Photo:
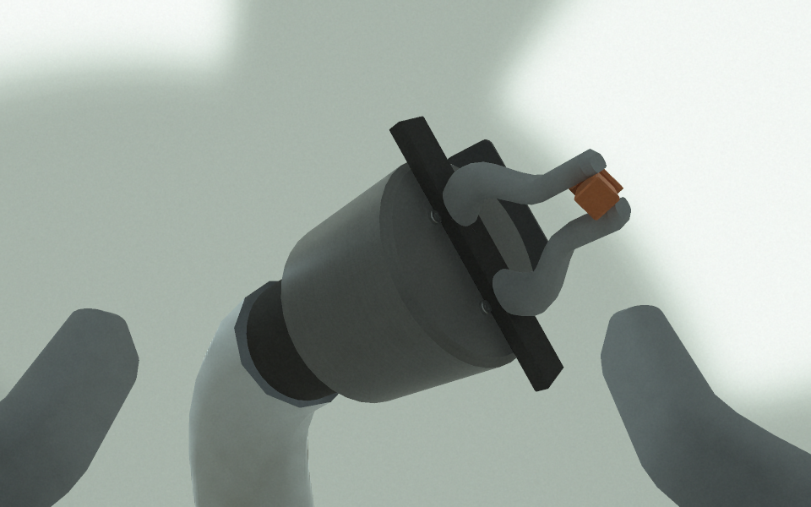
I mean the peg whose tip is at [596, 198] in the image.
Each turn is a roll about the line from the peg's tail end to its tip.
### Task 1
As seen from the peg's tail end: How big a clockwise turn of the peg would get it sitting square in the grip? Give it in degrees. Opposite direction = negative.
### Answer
-16
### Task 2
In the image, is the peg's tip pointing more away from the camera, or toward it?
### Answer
toward
